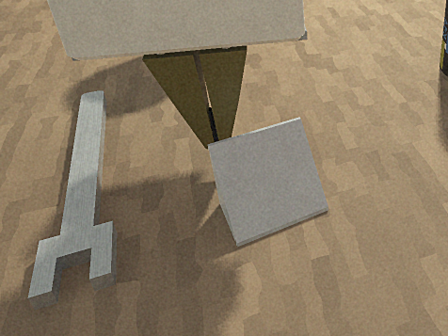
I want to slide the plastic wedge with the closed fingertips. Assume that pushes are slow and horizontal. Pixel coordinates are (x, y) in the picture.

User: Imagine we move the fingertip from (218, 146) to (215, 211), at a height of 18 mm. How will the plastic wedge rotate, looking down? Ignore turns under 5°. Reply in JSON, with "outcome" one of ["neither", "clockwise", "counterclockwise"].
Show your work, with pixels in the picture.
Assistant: In the picture, it goes mostly down.
The center of mass is at (268, 181).
The push's line passes left of the center of mass.
Pushing down, left of the center of mass, turns it counterclockwise.
Answer: {"outcome": "counterclockwise"}
